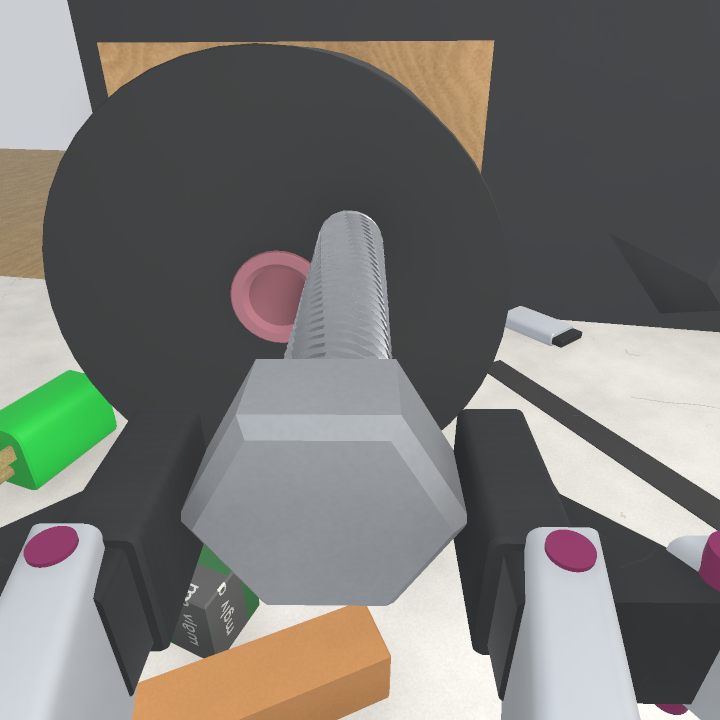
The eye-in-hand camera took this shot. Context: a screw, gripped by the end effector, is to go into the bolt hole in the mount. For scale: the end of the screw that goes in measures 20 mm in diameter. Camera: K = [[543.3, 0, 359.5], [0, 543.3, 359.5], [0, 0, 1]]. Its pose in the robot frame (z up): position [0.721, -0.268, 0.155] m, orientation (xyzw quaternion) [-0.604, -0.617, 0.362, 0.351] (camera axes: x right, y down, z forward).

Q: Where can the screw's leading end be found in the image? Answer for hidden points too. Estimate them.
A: (350, 241)
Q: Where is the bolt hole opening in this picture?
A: (279, 300)
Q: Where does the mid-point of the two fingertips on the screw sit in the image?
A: (330, 461)
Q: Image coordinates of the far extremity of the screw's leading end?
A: (342, 269)
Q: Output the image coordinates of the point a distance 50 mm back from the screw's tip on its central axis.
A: (343, 309)
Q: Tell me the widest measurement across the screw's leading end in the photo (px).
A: 60 px
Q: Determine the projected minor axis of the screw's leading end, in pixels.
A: 58 px
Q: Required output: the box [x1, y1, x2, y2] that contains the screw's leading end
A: [320, 212, 379, 270]
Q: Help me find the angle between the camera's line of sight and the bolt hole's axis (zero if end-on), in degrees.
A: 25°
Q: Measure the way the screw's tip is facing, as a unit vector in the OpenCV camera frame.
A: [0.01, -0.49, 0.87]
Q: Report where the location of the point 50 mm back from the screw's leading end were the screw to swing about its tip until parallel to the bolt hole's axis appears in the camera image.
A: (341, 309)
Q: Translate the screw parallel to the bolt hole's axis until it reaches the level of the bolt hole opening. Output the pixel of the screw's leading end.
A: (350, 239)
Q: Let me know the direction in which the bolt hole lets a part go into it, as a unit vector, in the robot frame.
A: [-1.00, 0.00, 0.00]
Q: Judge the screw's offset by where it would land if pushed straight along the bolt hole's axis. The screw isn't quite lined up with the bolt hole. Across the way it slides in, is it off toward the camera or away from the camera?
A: toward
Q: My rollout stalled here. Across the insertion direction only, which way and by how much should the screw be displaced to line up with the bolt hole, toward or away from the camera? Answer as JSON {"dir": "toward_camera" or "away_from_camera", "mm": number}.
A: {"dir": "away_from_camera", "mm": 26.4}
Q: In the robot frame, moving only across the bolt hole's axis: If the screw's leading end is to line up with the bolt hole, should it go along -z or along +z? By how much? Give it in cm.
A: -z, 2.03 cm
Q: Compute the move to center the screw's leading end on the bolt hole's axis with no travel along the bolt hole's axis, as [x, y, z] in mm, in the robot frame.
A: [0.0, -23.6, -20.3]
